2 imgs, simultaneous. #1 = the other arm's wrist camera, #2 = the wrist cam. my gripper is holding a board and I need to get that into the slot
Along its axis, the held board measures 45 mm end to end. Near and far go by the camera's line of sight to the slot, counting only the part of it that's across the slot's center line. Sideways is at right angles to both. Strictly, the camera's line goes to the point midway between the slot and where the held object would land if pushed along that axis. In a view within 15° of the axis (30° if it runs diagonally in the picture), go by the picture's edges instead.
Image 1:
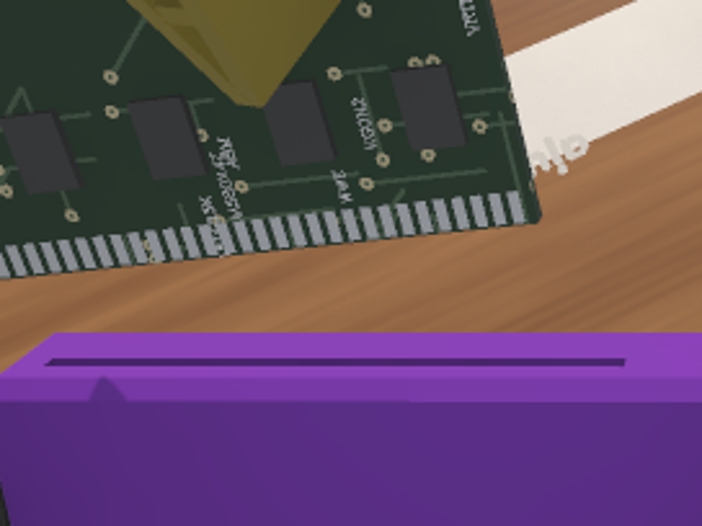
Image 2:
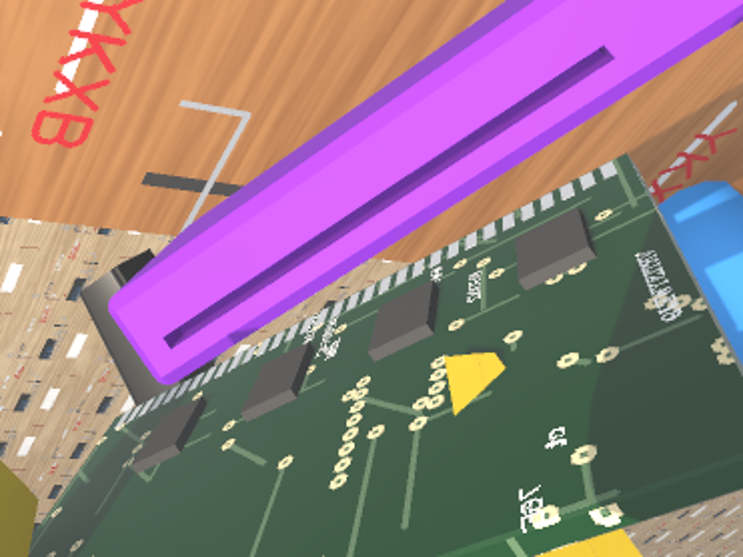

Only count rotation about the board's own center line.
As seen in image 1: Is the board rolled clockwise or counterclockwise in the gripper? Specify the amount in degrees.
counterclockwise, 21 degrees
